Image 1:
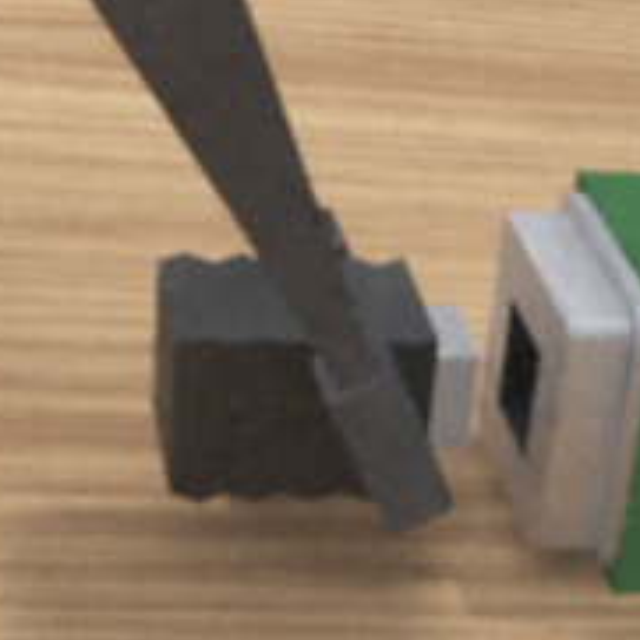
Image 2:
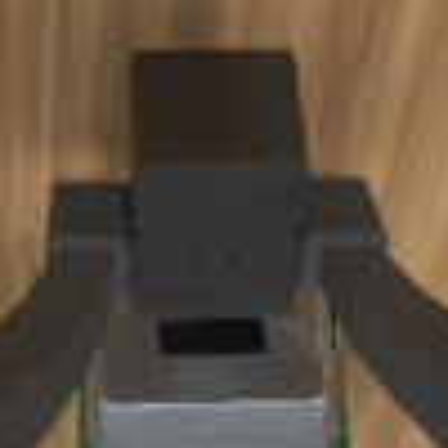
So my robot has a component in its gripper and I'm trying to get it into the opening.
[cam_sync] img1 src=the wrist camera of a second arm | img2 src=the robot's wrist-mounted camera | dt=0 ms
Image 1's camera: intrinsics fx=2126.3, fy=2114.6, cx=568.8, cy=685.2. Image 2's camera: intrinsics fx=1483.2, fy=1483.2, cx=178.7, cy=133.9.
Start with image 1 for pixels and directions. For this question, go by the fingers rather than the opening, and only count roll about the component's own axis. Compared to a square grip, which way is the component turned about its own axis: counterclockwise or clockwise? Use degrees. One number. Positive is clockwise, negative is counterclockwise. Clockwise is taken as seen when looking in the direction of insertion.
0
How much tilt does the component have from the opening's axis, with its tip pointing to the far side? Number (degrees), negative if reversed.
0
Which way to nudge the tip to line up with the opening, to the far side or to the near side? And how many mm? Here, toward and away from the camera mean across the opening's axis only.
0.1 mm to the far side
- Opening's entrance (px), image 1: (518, 379)
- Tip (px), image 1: (464, 378)
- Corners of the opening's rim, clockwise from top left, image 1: (511, 298), (540, 354), (524, 460), (497, 402)
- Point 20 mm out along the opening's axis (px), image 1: (326, 378)
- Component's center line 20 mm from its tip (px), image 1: (269, 377)
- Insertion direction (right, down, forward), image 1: [0.96, -0.04, 0.29]
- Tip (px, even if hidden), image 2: (210, 284)
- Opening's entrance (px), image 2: (209, 311)
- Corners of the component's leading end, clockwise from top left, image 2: (166, 251), (250, 249), (256, 317), (168, 319)
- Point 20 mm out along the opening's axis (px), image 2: (212, 205)
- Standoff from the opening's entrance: 5.7 mm
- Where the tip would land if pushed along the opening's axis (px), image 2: (209, 312)
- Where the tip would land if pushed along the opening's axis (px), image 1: (518, 378)
